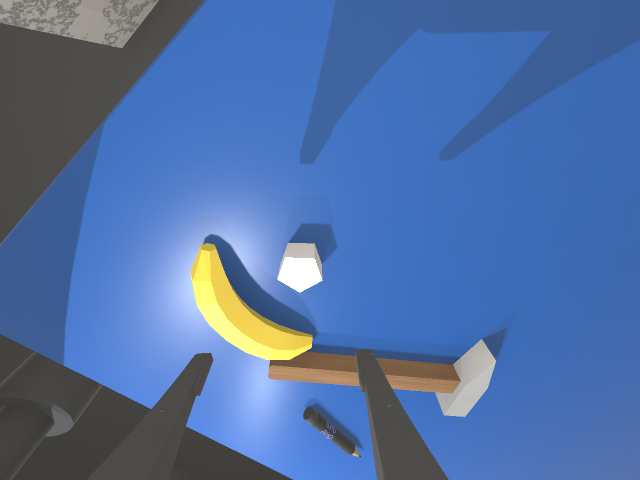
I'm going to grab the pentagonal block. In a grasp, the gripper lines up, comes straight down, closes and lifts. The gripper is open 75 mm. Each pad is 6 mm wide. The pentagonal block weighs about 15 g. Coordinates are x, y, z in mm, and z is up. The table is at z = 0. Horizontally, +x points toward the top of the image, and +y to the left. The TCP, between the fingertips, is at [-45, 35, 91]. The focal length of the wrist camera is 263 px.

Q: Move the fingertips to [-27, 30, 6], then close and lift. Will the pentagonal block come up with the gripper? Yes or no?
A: No

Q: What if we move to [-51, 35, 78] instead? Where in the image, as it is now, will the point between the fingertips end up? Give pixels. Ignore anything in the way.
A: [287, 340]

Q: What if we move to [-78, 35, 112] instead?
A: [283, 430]

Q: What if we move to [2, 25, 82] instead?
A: [301, 271]

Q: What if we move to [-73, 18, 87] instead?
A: [315, 377]

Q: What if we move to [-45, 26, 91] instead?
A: [301, 354]

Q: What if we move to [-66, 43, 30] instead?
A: [283, 302]
